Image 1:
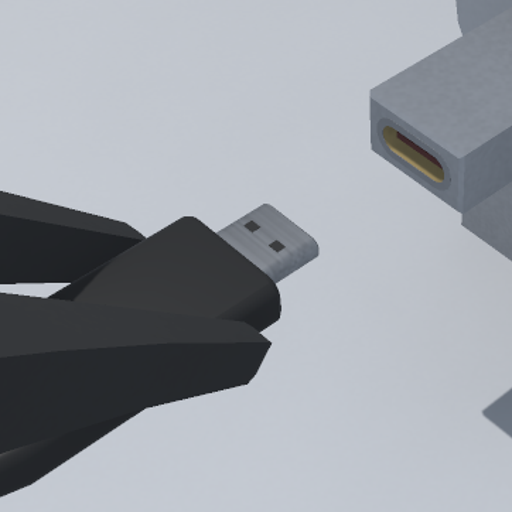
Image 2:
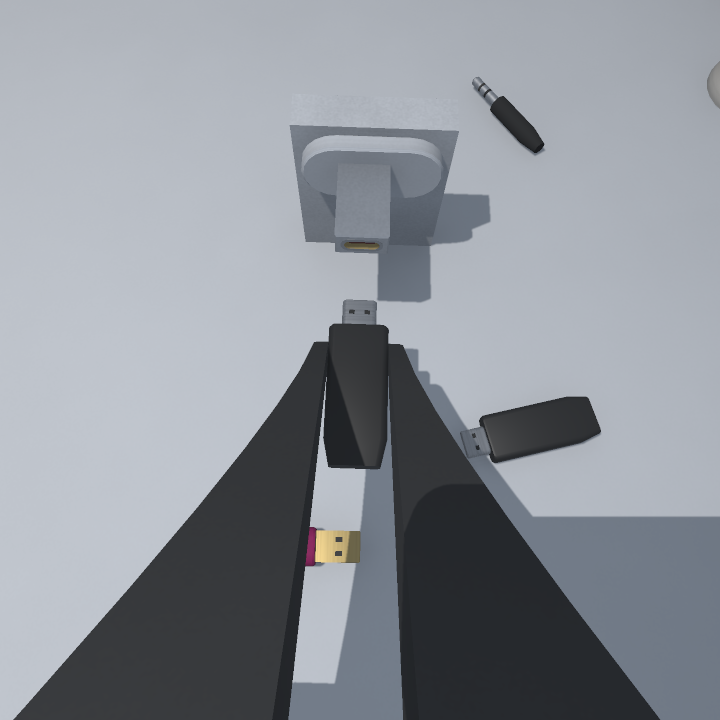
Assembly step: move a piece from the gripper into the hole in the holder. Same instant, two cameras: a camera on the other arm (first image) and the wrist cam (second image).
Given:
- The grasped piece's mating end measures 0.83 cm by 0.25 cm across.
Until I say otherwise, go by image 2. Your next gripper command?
It's lined up and straight, so slide it straight in.
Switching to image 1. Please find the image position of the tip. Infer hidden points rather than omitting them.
(292, 228)
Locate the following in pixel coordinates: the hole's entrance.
(413, 153)
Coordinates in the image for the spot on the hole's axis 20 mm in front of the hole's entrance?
(260, 250)
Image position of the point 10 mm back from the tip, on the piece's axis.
(209, 280)
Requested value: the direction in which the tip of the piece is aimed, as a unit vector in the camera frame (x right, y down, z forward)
[0.69, -0.51, 0.52]
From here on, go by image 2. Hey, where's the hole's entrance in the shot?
(361, 245)
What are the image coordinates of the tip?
(359, 301)
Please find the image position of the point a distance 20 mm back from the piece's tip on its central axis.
(357, 379)
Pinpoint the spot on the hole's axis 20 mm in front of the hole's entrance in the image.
(359, 316)
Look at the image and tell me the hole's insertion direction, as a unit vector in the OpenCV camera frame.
[0.03, -0.93, 0.35]
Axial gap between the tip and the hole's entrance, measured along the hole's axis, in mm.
16.0 mm
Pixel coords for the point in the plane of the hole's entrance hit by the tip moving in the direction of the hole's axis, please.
(361, 245)
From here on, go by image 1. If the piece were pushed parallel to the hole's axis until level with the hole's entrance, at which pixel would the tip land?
(413, 152)
